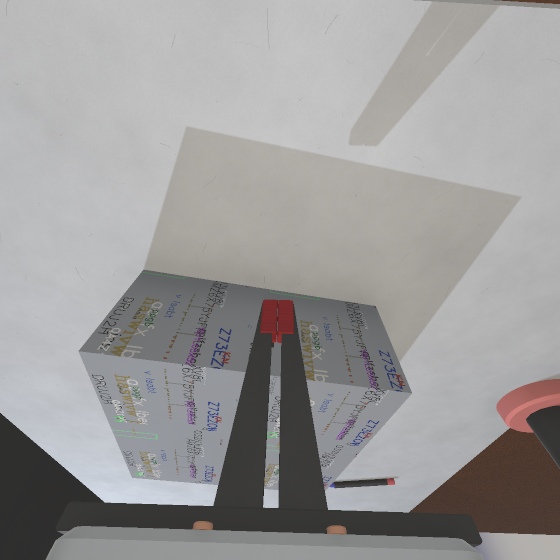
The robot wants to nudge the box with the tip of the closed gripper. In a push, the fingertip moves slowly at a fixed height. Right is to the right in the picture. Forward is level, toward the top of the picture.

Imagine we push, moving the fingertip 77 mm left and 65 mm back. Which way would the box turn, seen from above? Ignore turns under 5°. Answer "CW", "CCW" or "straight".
CCW
